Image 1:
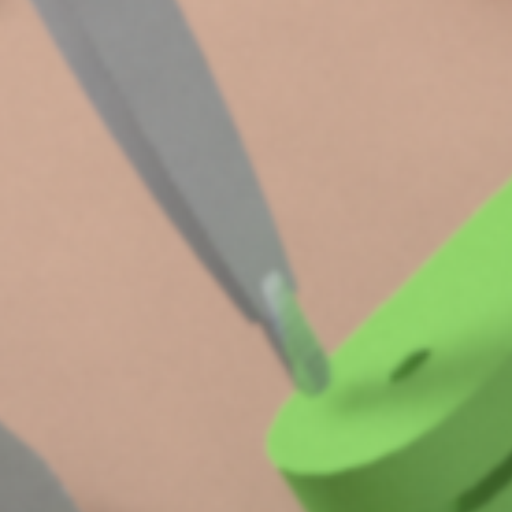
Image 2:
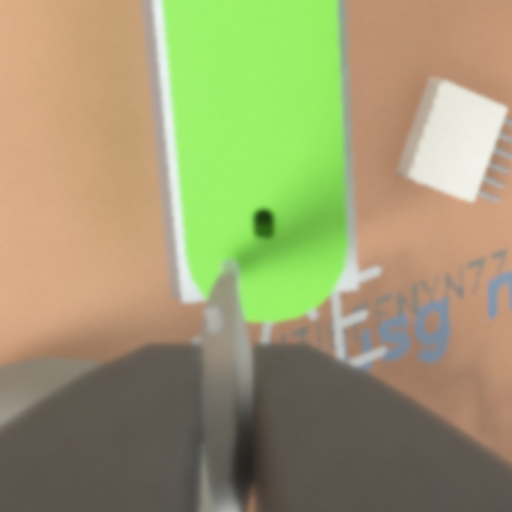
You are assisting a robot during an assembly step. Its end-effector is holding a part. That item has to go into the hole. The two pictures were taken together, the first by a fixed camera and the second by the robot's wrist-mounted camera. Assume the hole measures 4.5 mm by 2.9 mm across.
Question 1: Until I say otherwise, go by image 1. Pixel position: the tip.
(320, 389)
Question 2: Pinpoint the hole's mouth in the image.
(408, 363)
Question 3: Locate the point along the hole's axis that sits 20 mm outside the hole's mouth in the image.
(293, 174)
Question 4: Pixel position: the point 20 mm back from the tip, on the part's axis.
(211, 193)
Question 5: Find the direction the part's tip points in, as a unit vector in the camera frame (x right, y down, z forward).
[0.47, 0.80, 0.37]
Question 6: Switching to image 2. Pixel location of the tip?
(230, 270)
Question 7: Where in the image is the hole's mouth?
(263, 224)
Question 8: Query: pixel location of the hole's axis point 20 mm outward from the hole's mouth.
(266, 275)
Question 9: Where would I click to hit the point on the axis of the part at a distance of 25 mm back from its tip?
(229, 331)
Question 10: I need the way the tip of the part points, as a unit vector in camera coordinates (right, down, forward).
[0.03, -0.39, 0.92]
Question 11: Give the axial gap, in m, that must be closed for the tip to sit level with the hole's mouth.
0.0016 m
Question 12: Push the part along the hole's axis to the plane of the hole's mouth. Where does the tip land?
(230, 266)
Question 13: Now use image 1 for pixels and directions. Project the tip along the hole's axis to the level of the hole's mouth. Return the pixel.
(329, 403)
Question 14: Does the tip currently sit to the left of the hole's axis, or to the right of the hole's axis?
Left
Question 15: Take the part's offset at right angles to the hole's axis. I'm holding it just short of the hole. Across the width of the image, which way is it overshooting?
To the left.
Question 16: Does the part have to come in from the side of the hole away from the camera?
Yes
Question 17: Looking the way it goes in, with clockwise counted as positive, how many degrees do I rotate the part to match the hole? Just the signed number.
+9
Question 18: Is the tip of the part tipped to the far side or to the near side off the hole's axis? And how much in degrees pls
1° to the near side
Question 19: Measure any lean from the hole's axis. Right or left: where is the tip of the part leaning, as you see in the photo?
left
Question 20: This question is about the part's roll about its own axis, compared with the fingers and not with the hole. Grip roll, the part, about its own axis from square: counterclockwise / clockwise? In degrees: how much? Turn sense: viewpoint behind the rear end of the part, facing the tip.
13° counterclockwise
